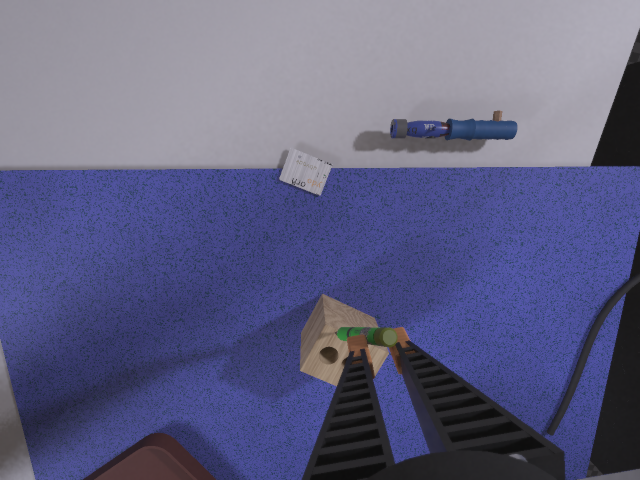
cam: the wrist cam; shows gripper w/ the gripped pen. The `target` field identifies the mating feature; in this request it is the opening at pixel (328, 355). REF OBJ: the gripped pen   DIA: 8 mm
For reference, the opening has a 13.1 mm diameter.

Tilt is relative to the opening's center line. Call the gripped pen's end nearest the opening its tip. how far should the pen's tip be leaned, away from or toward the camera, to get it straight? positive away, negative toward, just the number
-25°

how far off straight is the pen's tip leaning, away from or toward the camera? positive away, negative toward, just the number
+25°

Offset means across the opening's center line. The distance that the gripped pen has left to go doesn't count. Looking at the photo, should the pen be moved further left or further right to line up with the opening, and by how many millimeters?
Further left, 5.9 mm

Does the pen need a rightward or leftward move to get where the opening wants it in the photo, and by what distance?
Leftward, 5.9 mm

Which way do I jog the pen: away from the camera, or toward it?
away

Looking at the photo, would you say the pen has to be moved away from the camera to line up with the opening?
Yes

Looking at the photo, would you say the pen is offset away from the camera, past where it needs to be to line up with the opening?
No

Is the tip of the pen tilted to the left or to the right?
The tip is tilted to the left.

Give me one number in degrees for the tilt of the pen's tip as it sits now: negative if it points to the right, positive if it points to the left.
+14°
